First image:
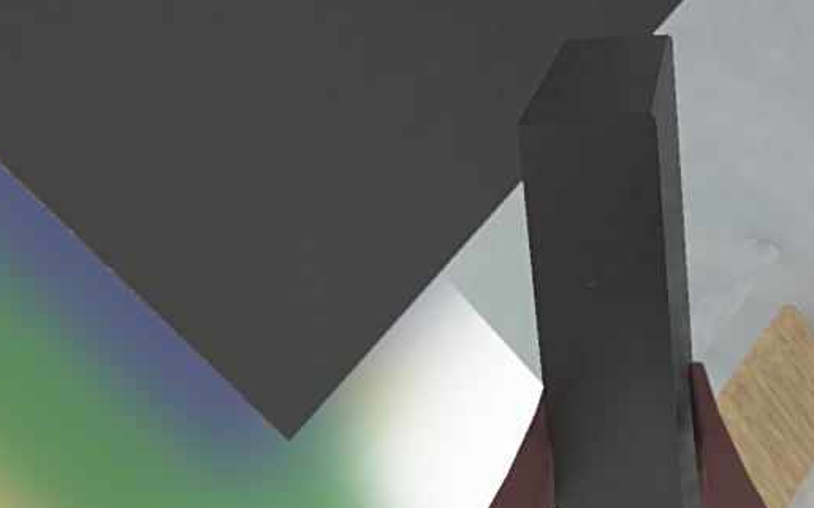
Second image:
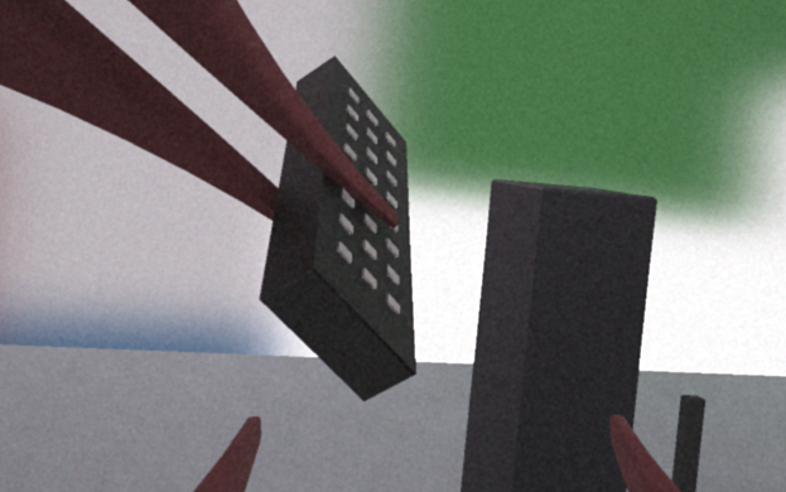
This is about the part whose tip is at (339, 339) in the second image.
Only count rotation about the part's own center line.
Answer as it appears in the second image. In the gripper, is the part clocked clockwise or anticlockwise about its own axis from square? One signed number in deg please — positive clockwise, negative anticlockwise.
+4.9
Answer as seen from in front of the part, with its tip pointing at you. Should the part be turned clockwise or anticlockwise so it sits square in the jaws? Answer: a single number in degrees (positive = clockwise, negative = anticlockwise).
-4.9
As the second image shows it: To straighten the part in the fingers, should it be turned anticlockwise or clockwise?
Anticlockwise
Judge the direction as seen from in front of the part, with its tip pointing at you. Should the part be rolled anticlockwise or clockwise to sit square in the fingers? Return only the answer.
Anticlockwise
